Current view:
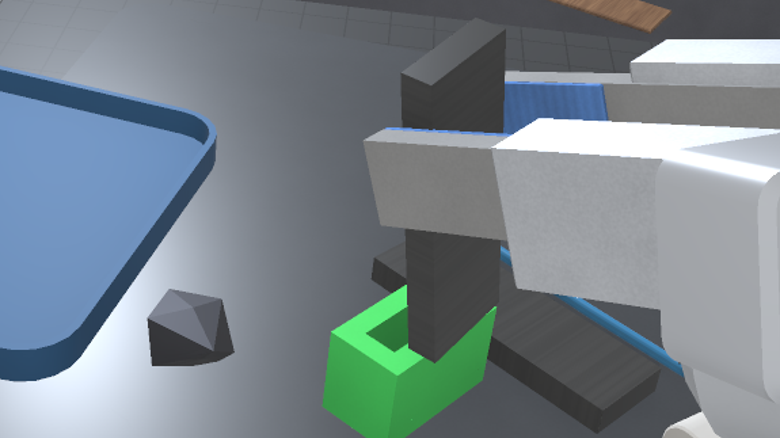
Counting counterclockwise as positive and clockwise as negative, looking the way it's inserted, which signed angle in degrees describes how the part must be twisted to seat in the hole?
-2°
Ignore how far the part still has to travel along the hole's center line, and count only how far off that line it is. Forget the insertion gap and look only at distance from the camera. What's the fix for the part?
Move it away from the camera.
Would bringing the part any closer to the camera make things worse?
Yes
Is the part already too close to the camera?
Yes
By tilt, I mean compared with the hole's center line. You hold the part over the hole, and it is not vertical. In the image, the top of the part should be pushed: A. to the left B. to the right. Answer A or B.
B
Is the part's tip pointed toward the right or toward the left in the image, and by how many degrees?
Toward the right, 7°
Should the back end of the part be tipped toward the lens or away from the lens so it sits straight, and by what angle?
Away from the lens, 7°
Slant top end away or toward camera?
away
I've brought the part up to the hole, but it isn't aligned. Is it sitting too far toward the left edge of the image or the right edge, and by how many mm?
The right edge, 10.5 mm
